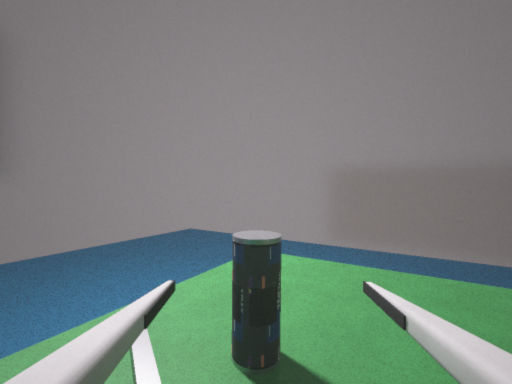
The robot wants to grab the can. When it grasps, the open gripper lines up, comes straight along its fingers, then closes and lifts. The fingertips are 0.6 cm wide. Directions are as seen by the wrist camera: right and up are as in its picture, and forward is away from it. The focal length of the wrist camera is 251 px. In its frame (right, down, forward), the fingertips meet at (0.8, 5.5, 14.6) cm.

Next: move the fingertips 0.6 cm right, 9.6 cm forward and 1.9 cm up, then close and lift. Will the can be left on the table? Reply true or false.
true

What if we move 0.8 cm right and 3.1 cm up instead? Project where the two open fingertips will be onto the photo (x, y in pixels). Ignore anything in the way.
(190, 231) and (377, 233)

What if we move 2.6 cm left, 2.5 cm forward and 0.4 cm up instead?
(149, 265) and (309, 266)

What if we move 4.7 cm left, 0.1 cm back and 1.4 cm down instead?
(93, 310) and (282, 311)

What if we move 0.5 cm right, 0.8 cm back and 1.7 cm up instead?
(180, 259) and (378, 260)
